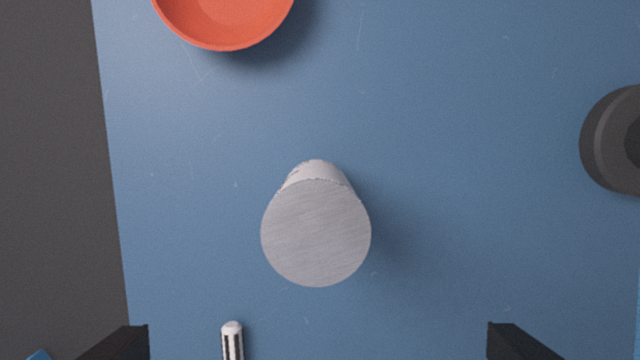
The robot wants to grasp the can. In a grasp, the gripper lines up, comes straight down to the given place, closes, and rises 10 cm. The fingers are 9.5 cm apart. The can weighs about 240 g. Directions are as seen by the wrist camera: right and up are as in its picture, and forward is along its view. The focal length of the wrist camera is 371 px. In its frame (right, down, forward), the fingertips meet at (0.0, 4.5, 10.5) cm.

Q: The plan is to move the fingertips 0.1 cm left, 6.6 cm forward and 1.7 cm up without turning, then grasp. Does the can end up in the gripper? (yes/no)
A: no

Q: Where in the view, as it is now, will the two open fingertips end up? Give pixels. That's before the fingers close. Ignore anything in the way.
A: (214, 241) and (420, 239)

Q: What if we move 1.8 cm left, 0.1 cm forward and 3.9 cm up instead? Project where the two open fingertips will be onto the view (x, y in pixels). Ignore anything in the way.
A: (87, 202) and (422, 200)

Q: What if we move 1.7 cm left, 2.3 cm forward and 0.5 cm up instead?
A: (131, 298) and (407, 296)
